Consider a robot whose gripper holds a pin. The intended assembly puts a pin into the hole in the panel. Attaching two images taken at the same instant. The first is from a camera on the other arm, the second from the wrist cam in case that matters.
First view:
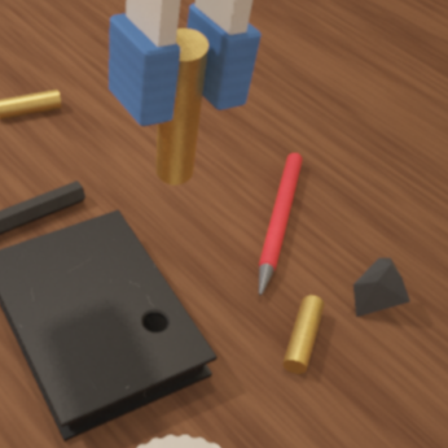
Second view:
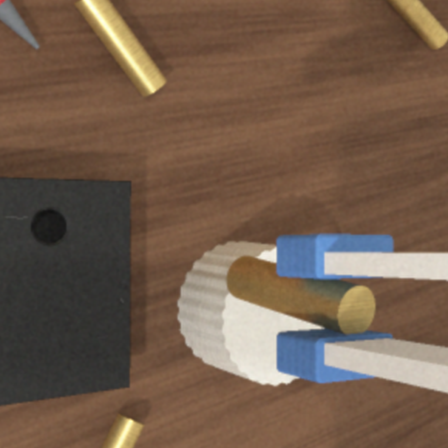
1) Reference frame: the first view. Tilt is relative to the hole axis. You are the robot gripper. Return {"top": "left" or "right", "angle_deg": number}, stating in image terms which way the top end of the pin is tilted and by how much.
{"top": "left", "angle_deg": 2}
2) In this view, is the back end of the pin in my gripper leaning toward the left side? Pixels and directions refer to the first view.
Yes
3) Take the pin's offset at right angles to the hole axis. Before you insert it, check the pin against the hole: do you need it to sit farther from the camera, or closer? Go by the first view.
Farther
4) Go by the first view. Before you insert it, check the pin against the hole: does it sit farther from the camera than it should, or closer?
Closer
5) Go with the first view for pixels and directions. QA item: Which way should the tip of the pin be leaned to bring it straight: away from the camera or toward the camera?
The tip should be leaned 6° toward the camera.
